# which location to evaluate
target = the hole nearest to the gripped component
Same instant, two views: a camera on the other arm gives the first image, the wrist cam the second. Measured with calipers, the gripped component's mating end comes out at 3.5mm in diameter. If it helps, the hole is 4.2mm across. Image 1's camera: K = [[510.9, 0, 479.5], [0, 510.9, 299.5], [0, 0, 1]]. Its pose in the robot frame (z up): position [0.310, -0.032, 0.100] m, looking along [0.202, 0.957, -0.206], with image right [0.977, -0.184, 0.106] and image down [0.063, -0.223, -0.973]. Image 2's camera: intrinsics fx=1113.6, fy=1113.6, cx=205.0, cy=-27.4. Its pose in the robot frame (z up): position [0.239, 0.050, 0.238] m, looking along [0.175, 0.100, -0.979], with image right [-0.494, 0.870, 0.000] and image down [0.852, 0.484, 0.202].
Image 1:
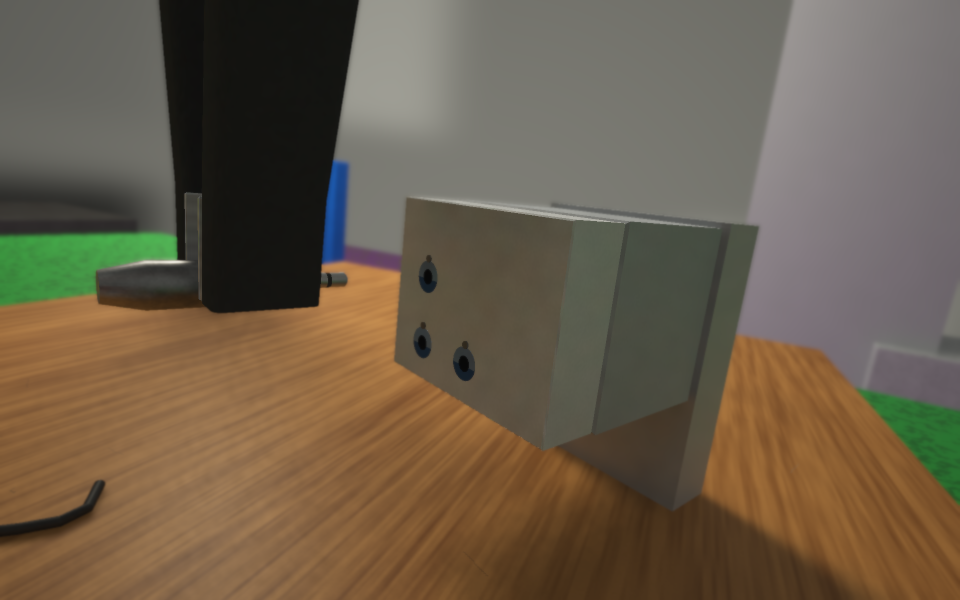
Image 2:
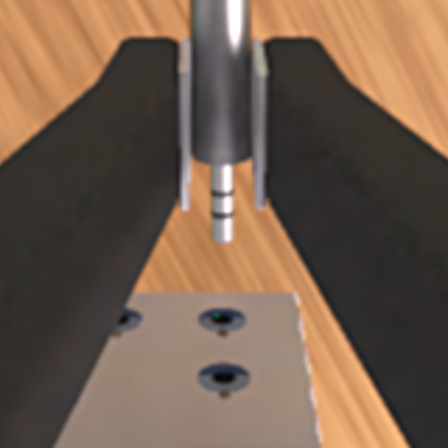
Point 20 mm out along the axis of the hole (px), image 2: (224, 261)
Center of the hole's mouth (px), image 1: (428, 276)
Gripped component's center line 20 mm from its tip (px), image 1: (257, 282)

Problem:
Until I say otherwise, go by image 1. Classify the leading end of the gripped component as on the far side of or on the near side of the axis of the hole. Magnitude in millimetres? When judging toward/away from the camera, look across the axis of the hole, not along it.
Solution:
0.3 mm to the near side
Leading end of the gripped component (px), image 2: (222, 239)
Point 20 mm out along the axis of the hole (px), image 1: (359, 279)
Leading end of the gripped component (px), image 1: (345, 279)
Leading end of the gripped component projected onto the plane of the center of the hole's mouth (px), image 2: (222, 377)
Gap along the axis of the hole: 23.7 mm
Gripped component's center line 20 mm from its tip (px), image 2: (221, 117)

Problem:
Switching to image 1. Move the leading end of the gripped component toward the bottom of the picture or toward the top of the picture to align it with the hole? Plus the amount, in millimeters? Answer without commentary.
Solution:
0.0 mm
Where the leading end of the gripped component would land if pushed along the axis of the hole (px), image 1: (428, 276)
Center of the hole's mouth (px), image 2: (224, 377)

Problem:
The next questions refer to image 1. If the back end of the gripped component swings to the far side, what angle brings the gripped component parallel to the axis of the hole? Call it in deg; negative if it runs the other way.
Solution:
0

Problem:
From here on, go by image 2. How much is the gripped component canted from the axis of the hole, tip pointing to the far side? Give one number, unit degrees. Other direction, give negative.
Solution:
0

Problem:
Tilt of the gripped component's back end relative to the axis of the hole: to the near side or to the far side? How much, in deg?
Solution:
0 deg
